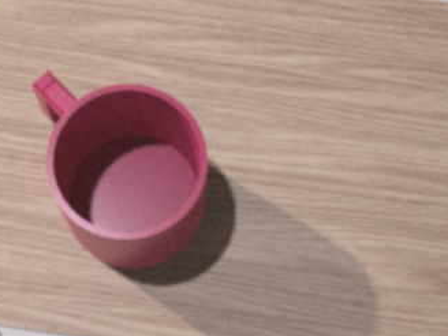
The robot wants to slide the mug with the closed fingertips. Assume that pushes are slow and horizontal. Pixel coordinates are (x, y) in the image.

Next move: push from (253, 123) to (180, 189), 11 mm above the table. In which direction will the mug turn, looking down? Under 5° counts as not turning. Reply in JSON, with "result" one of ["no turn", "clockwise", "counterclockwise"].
{"result": "clockwise"}
